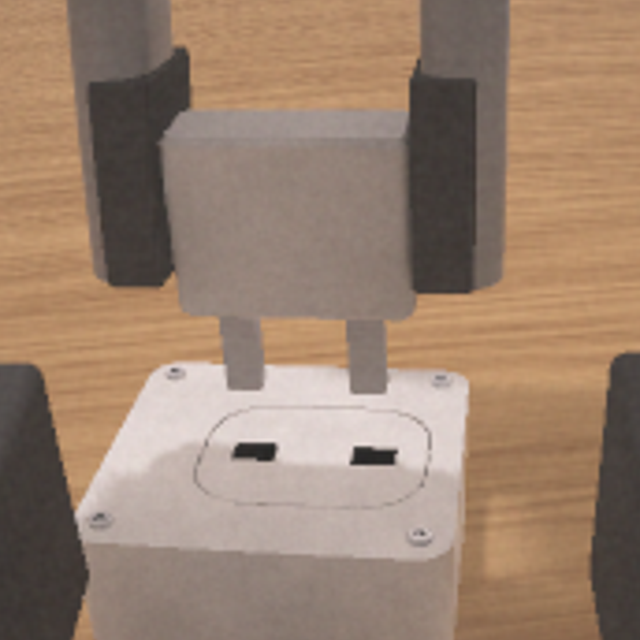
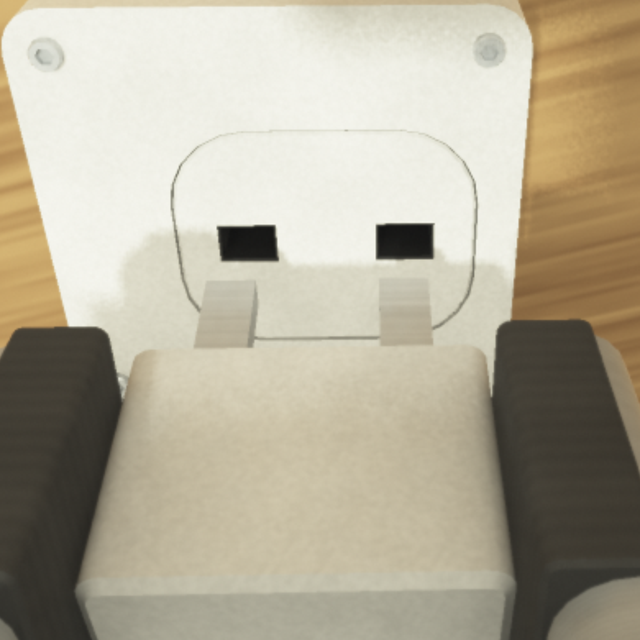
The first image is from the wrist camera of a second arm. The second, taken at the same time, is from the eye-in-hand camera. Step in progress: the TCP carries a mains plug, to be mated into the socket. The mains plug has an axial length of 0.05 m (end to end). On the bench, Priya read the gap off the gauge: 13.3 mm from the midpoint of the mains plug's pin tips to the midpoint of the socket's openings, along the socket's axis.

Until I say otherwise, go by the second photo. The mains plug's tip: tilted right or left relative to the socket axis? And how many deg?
left, 1°
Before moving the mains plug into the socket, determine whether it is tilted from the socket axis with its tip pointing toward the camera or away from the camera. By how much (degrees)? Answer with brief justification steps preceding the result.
If it were straight, the mains plug would be seen about 33° from end-on
It's seen about 39° from end-on
Its rear end leans 39 - 33 = 6° away from the camera, so its tip points toward the camera
=> toward, 6°
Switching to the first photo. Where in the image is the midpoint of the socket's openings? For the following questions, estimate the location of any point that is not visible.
(314, 453)
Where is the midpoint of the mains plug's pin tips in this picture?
(307, 387)
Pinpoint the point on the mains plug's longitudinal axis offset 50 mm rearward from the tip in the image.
(287, 124)
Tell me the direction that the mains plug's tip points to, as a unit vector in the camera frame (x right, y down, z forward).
[0.01, 0.82, 0.58]
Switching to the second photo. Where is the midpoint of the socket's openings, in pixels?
(326, 242)
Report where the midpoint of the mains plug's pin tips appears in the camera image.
(318, 289)
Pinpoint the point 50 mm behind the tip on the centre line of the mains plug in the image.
(299, 626)
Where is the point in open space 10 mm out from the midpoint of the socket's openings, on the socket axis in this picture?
(324, 281)
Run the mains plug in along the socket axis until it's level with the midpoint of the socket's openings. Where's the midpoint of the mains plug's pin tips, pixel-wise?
(322, 237)
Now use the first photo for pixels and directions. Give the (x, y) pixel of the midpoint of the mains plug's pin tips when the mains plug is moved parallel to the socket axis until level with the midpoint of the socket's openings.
(311, 451)
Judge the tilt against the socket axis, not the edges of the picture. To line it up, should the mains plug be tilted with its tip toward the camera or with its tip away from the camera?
Tilt it 5° with its tip toward the camera.
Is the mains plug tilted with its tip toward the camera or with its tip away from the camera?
It's tilted 5° with its tip away from the camera.
